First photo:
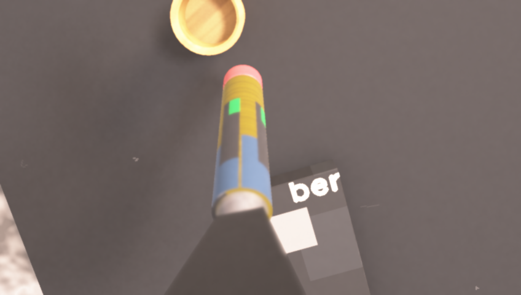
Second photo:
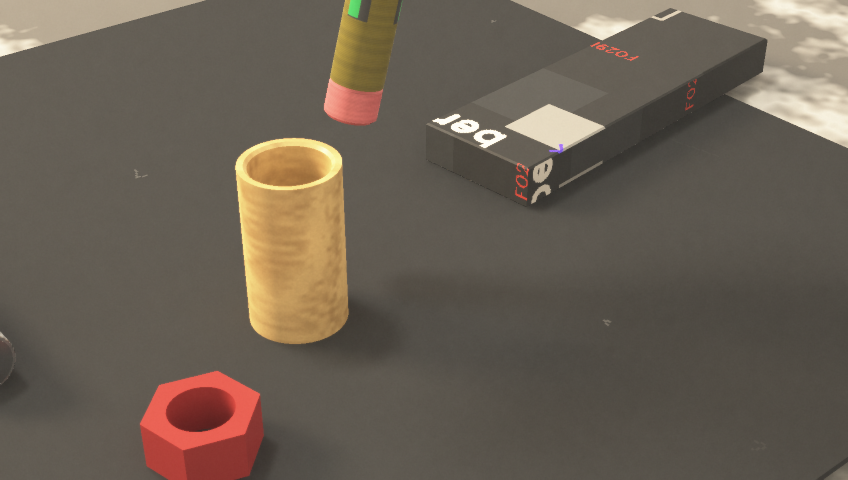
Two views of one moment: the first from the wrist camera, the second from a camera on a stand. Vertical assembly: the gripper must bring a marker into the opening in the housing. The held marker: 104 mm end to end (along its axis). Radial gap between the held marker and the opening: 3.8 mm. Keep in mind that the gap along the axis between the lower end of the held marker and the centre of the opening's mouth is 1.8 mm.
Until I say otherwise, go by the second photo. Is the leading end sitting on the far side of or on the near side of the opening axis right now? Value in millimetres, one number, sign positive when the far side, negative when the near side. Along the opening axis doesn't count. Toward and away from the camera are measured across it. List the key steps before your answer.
Leading end at (349, 116), opening at (289, 163)
Gap along the axis ≈ 1.8 mm
Pushed straight in, it lands at (350, 122)
Its miss has a component of 38.3 px to the far side
Scale that way ≈ 1.73 px/mm
Offset = 38.3 / 1.73 = 22.1 mm
Answer: 22.1
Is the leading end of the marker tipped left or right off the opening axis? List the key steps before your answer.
Leading end at (349, 116)
30 mm back along its center line: (371, 13)
If it were straight, that would be at (346, 15)
The difference has a component of 25.6 px right
At about 3.72 px/mm, that's 25.6 / 3.72 = 6.9 mm
Its back end leans asin(6.9 / 30) = 13° that way, so its leading end points left
Answer: left
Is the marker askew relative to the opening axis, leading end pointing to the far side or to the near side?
near side
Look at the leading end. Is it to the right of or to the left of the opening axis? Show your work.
Leading end at (349, 116), opening at (289, 163)
Gap along the axis ≈ 1.8 mm
Pushed straight in, it lands at (350, 122)
Its miss has a component of 62.9 px right
Scale that way ≈ 3.67 px/mm
Offset = 62.9 / 3.67 = 17.1 mm
Answer: right
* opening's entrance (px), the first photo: (207, 17)
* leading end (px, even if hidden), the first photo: (242, 82)
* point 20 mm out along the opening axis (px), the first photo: (202, 19)
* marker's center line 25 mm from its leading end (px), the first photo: (242, 111)
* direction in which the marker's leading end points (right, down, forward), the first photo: [-0.03, -0.54, 0.84]
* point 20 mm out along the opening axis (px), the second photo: (284, 95)
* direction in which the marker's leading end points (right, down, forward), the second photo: [-0.22, 0.88, 0.41]
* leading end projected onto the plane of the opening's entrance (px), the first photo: (242, 81)
